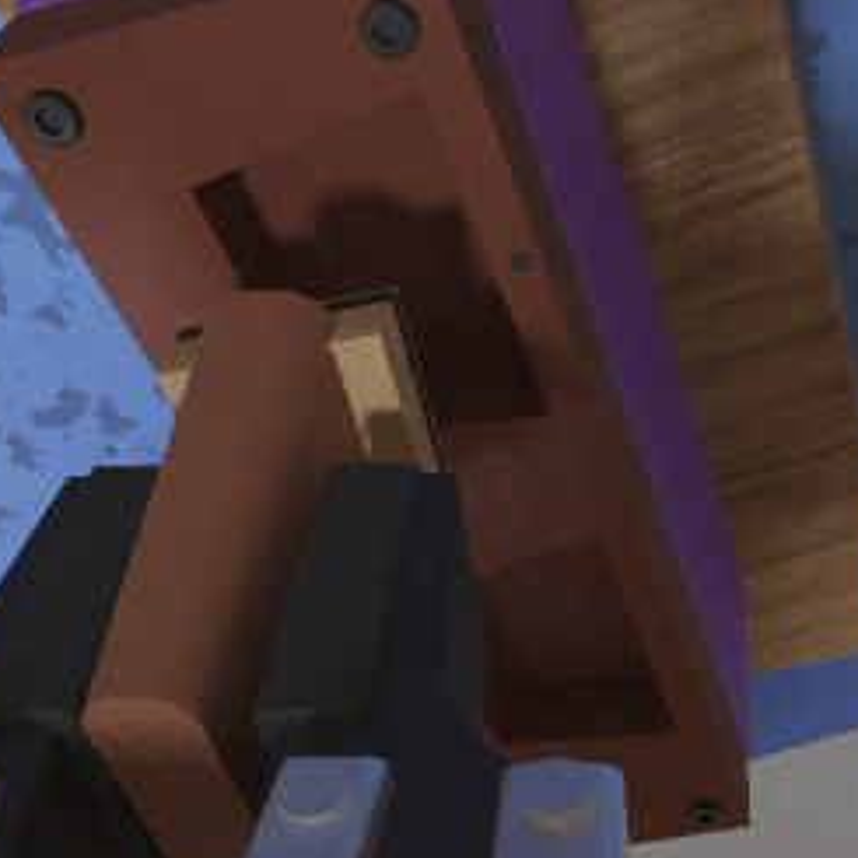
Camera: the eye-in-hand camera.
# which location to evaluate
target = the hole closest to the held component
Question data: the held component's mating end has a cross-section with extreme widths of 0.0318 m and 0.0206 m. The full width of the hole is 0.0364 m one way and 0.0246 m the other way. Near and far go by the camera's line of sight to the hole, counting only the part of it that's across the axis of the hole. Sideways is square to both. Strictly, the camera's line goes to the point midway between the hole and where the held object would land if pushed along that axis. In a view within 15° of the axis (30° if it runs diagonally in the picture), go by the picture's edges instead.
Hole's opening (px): (375, 294)
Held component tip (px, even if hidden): (346, 396)
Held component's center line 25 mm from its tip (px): (285, 565)
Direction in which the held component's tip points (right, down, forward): [0.03, -0.72, 0.69]
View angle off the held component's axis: 39°
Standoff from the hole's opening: 6 mm
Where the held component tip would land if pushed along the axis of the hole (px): (357, 361)
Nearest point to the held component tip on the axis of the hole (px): (365, 328)
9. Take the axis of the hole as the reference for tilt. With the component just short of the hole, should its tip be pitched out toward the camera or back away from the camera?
Back away from the camera
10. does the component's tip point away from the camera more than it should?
no
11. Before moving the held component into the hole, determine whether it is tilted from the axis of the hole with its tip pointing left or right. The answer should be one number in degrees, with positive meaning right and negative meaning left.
2
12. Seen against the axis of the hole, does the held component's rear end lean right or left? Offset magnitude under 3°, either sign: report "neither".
neither
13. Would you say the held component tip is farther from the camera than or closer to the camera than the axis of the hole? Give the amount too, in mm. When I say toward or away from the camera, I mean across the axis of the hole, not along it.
8 mm farther
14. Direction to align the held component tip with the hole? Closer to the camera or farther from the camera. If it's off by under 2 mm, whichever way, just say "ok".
Closer
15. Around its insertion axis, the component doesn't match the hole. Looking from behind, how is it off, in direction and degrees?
Clockwise by 9°
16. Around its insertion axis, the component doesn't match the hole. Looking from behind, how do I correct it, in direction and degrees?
Counter-clockwise by 9°
